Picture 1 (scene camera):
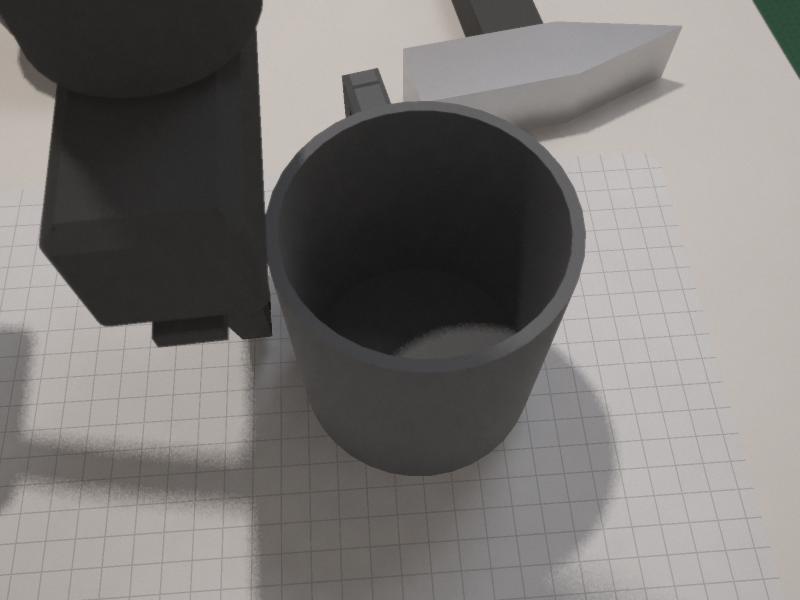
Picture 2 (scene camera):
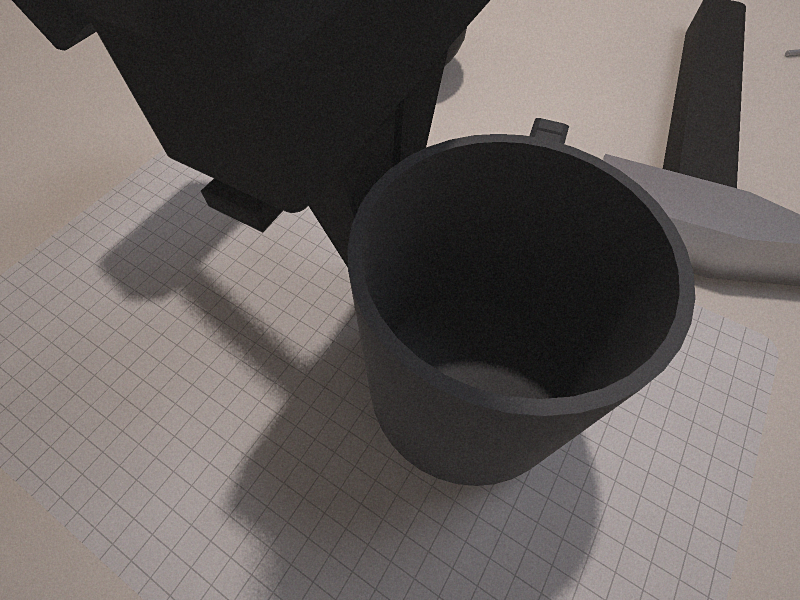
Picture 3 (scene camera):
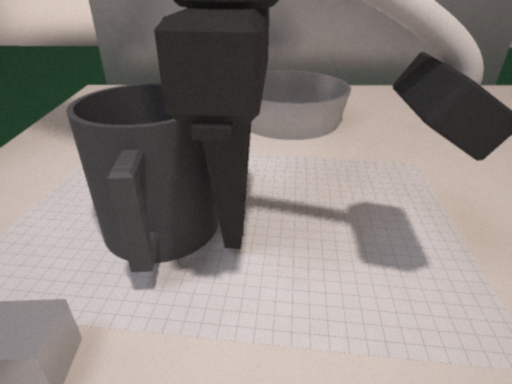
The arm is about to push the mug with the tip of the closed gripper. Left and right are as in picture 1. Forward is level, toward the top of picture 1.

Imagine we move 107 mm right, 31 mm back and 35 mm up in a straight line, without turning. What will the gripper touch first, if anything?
The mug
